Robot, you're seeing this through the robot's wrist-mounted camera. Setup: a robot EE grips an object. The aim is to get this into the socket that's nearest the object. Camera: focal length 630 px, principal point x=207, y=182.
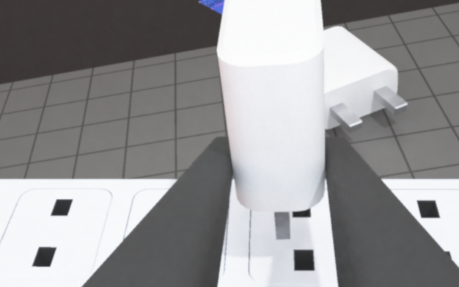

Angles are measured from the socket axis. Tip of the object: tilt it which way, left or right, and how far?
4° to the left
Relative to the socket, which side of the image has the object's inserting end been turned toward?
Right
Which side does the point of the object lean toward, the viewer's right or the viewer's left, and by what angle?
The viewer's right, 4°
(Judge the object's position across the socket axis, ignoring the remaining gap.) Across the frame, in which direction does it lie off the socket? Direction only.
left
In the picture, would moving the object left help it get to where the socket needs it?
No
